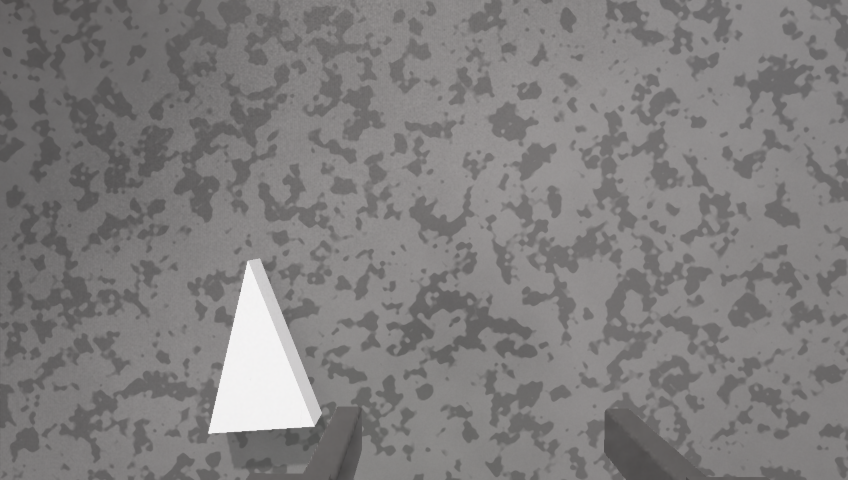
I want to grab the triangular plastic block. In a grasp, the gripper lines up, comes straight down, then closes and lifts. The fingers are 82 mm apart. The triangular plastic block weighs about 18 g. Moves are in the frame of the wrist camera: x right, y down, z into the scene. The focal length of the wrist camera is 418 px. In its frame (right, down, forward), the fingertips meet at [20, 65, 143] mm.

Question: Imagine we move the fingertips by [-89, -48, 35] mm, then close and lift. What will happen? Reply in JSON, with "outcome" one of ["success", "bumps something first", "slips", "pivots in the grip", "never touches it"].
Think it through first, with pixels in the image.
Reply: Open fingertips: [166, 278] and [357, 279]
Their height above the table: 7 mm
Way in: clear.
The fingers overlap it by 5 mm from their tips.
Width at the pads: 9 mm
Once gripped, the pads press on it about 15° from head-on.
Weight: about 18 g
Center of mass: [262, 368], 38 mm horizontally from the middle of where it's gripped
The pads can hold that.
Answer: {"outcome": "success"}

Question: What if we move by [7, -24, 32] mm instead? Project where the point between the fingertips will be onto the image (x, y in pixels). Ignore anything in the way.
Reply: [488, 338]

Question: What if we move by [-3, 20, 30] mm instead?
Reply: [466, 443]
